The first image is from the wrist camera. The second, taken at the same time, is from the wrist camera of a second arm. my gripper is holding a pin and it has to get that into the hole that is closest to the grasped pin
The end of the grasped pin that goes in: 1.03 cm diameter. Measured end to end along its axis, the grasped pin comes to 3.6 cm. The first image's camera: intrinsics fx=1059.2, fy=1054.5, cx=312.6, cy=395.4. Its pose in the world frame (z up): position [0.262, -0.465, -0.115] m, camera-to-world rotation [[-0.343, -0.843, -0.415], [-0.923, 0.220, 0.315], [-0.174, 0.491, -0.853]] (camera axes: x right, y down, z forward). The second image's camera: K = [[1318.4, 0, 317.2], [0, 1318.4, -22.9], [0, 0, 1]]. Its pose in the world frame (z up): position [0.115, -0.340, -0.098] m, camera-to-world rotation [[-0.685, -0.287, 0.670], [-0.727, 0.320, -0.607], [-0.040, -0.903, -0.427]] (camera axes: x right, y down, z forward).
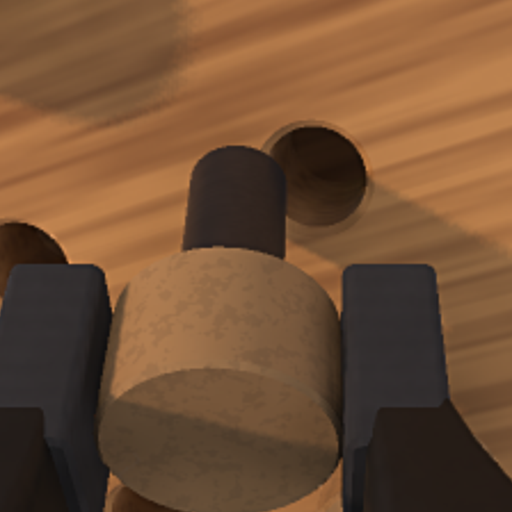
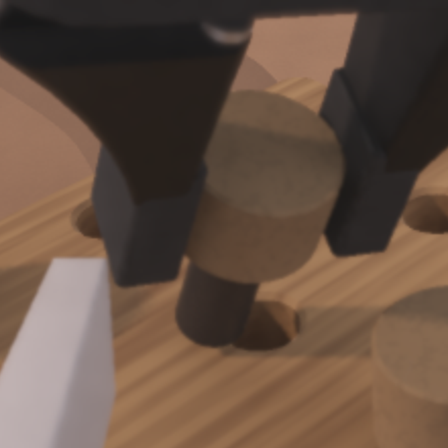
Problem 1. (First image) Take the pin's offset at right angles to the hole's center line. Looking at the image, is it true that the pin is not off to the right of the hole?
Yes
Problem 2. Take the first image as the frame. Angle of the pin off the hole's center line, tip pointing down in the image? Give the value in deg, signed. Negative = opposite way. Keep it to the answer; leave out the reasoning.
-19
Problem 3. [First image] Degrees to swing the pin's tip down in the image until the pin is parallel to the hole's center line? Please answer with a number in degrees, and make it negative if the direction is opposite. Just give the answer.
+19
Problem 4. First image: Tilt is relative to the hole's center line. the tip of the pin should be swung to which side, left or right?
right
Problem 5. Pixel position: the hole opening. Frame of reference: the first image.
[313, 180]
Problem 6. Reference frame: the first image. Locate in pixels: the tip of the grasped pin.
[238, 185]
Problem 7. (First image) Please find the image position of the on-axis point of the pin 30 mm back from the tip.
[222, 397]
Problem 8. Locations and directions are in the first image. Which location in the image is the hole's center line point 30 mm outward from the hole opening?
[251, 293]
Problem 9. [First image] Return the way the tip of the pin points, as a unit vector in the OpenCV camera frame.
[0.00, -0.75, 0.66]
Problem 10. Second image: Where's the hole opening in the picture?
[261, 320]
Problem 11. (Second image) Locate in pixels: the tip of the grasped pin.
[210, 316]
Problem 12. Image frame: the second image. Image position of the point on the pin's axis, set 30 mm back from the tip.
[255, 177]
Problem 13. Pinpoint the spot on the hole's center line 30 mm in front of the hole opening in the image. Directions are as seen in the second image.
[248, 144]
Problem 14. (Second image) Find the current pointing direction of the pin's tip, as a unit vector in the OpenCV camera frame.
[-0.24, 0.75, 0.62]
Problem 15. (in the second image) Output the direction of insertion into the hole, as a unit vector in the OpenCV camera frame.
[0.04, 0.90, 0.43]
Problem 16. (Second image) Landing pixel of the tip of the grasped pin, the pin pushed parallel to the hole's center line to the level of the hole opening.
[212, 335]
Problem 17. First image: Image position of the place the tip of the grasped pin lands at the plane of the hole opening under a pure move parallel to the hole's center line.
[245, 175]
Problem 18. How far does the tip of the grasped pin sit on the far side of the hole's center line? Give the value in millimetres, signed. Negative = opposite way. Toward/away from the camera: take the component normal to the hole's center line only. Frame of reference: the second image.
-2.1
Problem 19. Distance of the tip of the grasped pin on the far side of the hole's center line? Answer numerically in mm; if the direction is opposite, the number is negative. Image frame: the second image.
-2.1
